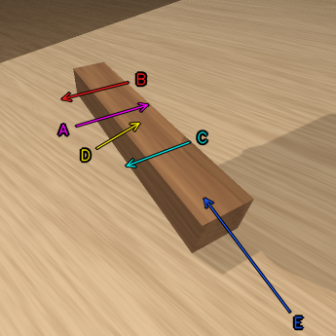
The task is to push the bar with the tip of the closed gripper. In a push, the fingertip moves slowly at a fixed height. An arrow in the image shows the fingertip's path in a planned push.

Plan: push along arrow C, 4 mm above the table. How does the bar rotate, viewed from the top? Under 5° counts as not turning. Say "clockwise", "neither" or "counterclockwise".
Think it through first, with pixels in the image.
The push goes from [189, 142] to [126, 165].
In the image, it goes mostly left.
The center of mass is at [134, 127]. Projected to the push's height, it's at [133, 136].
The push's line passes below the center of mass.
Pushing left, below the center of mass, turns it clockwise.
Answer: clockwise
